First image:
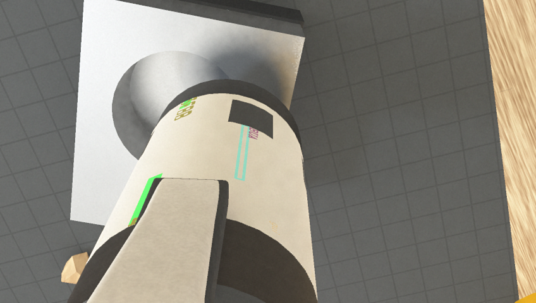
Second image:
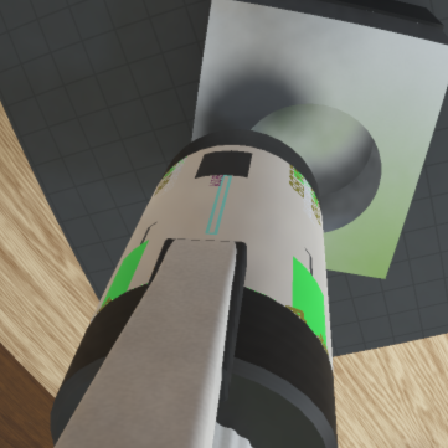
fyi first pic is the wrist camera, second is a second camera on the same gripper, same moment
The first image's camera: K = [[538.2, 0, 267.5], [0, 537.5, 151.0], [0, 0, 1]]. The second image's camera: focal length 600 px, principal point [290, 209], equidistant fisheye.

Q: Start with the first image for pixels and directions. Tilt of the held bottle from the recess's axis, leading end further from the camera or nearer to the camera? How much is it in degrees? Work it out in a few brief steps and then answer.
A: Leading end at [228, 147]
20 mm back along its center line: [224, 169]
If it were straight, that would be at [224, 166]
The difference has a component of 3.1 px further from the camera
At about 2.35 px/mm, that's 3.1 / 2.35 = 1.3 mm
Its tail end leans asin(1.3 / 20) = 4° that way, so its leading end points nearer to the camera
=> nearer, 4°

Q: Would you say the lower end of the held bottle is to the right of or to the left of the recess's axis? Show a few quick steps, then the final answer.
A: Leading end at [228, 147], recess at [177, 115]
Gap along the axis ≈ 33.5 mm
Pushed straight in, it lands at [233, 121]
Its miss has a component of 54.3 px to the right
Scale that way ≈ 2.1 px/mm
Offset = 54.3 / 2.1 = 25.9 mm
=> right
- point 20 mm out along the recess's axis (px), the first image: [170, 130]
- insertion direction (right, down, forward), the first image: [0.00, -0.38, 0.93]
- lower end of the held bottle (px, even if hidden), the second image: [239, 204]
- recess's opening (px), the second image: [308, 172]
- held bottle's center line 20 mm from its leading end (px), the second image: [234, 229]
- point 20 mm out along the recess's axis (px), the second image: [309, 194]
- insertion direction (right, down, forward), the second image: [0.02, -0.50, 0.87]
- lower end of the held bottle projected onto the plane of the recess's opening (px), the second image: [247, 166]

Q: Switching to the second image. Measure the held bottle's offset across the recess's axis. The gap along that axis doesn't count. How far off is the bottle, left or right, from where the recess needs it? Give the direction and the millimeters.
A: 26.6 mm left

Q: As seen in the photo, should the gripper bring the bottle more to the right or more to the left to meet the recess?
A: It should bring it more to the right.

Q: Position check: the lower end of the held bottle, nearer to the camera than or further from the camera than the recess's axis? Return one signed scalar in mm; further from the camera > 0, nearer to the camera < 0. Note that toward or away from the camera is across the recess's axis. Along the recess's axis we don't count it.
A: -0.2

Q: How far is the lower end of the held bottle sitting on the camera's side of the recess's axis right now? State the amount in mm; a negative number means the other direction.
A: +0.2
